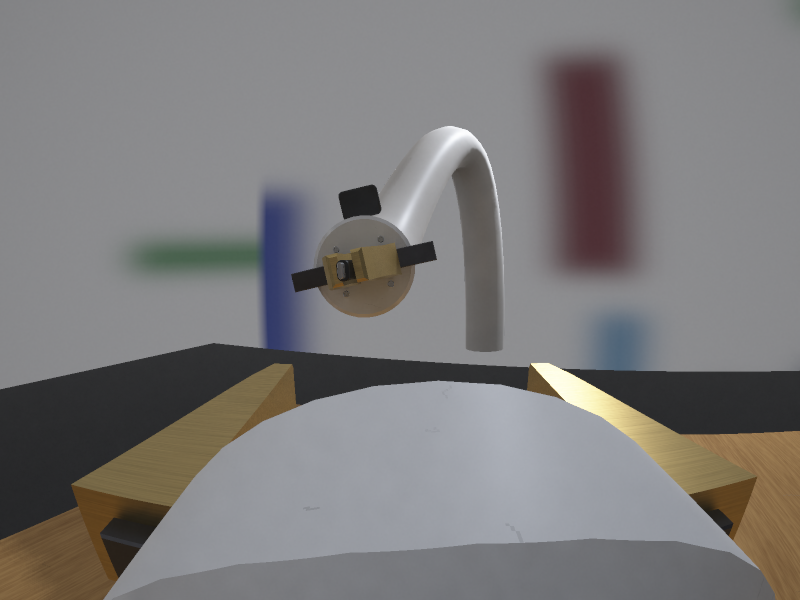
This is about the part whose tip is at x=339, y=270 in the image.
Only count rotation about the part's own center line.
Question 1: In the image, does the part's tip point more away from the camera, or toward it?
Toward
